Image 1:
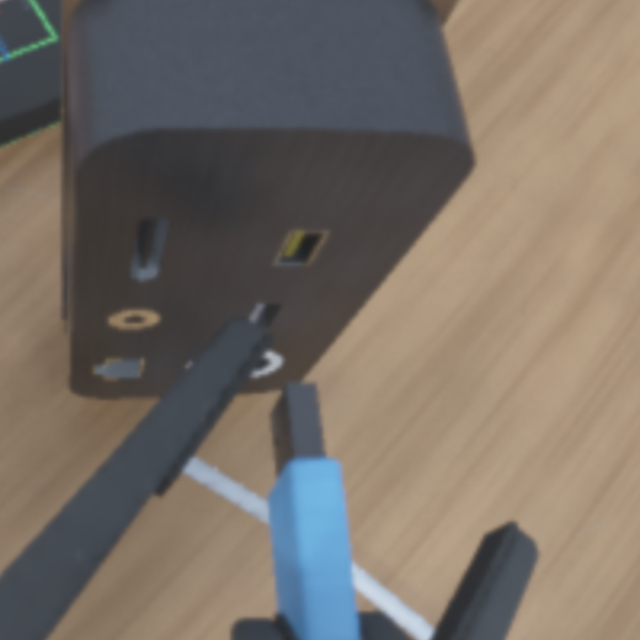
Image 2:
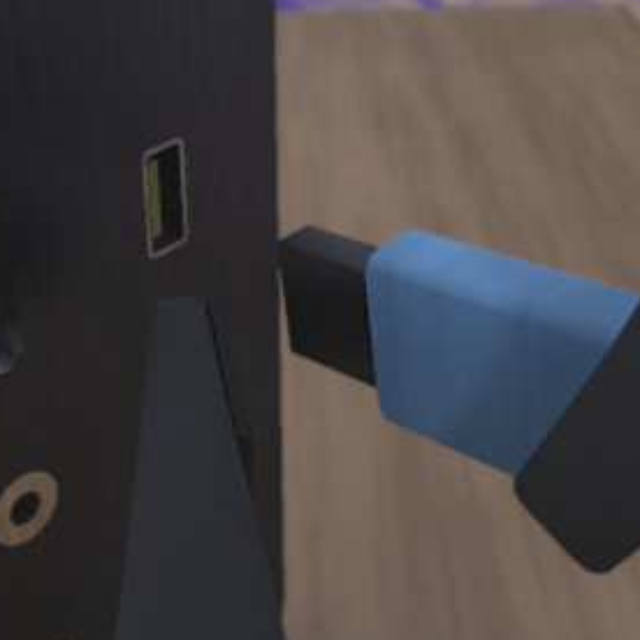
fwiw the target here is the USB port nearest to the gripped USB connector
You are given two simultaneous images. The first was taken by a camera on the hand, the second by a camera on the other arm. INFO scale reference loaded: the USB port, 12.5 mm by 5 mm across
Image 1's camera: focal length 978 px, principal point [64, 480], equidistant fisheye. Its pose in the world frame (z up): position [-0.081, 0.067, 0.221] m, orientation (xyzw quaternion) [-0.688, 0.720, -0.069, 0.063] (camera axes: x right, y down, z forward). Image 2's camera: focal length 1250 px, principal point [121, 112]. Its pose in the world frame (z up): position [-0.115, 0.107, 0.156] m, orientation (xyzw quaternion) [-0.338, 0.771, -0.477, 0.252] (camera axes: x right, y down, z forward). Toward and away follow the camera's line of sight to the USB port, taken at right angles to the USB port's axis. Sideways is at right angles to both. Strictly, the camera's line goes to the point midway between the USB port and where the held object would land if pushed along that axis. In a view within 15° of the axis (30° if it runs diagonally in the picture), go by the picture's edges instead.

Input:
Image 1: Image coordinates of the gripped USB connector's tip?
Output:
[292, 398]
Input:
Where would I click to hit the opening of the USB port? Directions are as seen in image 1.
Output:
[300, 248]
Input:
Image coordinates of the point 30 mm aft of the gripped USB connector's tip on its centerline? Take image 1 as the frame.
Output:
[314, 605]
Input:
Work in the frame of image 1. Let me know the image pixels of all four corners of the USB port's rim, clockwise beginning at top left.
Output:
[293, 231], [326, 231], [306, 264], [275, 264]
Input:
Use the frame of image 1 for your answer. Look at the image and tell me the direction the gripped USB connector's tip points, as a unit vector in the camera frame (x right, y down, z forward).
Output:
[-0.03, -0.95, 0.32]
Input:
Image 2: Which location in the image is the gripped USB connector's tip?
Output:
[298, 288]
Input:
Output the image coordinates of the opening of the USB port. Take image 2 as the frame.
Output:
[165, 198]
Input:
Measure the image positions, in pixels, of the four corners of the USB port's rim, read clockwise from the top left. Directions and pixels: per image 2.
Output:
[145, 156], [179, 141], [184, 238], [152, 254]
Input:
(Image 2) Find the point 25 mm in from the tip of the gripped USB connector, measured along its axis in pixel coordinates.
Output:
[523, 371]
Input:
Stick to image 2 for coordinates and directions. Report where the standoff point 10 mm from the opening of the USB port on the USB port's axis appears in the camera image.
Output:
[228, 229]
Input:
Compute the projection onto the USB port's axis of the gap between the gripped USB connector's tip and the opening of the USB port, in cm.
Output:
2.37 cm
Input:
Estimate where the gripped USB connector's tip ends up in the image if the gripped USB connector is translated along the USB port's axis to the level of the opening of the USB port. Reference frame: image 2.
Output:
[136, 206]
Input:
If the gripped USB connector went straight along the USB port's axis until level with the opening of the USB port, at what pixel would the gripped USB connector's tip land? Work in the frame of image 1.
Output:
[274, 246]
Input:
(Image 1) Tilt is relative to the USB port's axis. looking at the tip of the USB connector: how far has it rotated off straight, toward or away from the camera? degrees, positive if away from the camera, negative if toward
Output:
+8°
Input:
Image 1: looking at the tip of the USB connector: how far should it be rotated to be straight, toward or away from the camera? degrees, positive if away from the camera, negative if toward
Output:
-8°
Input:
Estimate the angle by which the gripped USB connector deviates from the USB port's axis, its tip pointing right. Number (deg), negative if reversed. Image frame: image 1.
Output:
-1
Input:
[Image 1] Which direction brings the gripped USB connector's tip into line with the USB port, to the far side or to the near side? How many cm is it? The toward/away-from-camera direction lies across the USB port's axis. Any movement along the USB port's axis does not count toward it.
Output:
Far side, 0.19 cm
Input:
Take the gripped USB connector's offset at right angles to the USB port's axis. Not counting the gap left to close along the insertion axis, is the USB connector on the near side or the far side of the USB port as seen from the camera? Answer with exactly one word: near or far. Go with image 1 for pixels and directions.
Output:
near
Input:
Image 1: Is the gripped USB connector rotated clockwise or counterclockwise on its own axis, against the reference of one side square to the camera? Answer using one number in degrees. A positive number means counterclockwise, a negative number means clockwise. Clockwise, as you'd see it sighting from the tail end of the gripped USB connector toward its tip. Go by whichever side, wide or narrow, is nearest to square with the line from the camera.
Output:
-15
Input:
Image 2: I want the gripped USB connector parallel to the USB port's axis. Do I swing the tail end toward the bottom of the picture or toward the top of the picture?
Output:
Down
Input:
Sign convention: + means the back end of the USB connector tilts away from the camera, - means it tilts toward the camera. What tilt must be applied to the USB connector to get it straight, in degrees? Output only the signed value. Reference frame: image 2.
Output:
+6
